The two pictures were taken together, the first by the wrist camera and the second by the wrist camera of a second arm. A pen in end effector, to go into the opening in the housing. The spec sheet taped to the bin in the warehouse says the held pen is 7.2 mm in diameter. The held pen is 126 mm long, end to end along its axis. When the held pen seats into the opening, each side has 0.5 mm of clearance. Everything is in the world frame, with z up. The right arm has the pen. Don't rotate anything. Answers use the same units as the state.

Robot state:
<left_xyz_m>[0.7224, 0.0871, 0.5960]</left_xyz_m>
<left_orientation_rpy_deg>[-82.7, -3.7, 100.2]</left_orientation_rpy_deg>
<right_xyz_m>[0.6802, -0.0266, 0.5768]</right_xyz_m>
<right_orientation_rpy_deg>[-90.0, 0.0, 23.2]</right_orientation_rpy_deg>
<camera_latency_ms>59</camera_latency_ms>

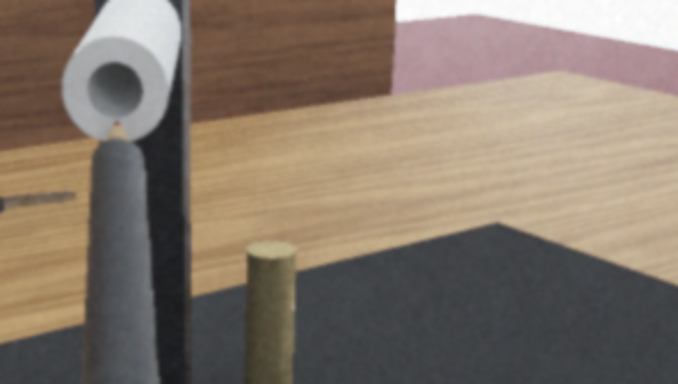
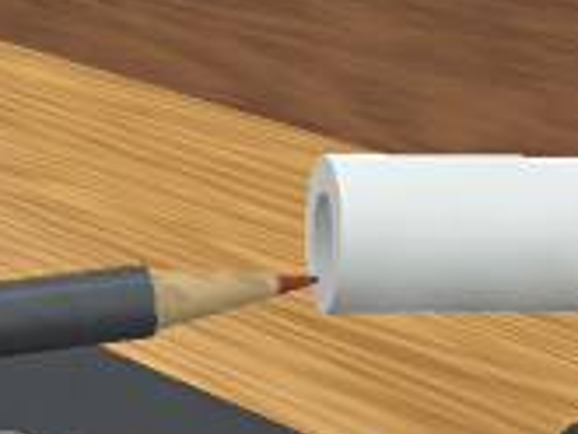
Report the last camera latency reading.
59 ms
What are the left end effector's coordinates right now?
[0.7224, 0.0871, 0.5960]
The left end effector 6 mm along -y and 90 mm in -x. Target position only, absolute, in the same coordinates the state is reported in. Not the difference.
[0.6324, 0.0811, 0.5960]
